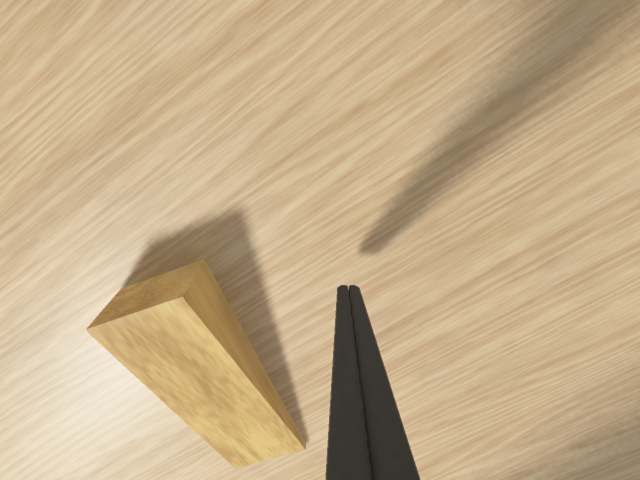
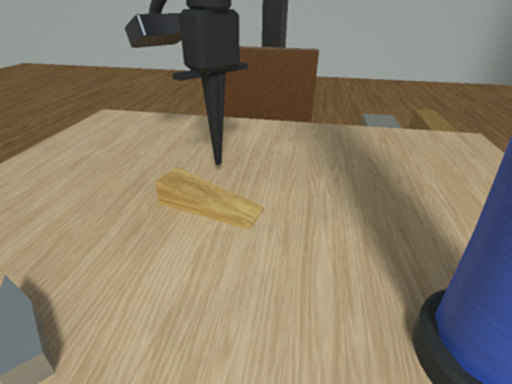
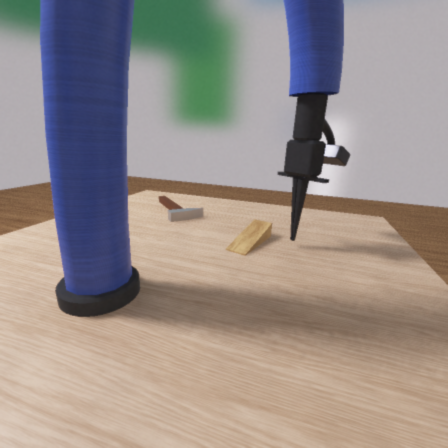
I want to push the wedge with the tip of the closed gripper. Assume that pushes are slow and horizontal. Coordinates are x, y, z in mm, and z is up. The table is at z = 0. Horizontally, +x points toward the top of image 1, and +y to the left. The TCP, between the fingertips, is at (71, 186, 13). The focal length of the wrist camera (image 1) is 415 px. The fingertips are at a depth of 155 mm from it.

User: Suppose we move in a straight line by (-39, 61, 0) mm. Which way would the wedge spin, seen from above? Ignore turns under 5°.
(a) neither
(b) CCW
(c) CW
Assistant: a

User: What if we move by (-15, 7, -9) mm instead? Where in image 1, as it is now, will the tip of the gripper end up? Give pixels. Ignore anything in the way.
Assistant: (329, 308)

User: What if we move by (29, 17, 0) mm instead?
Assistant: (300, 216)

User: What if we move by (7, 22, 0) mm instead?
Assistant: (289, 273)
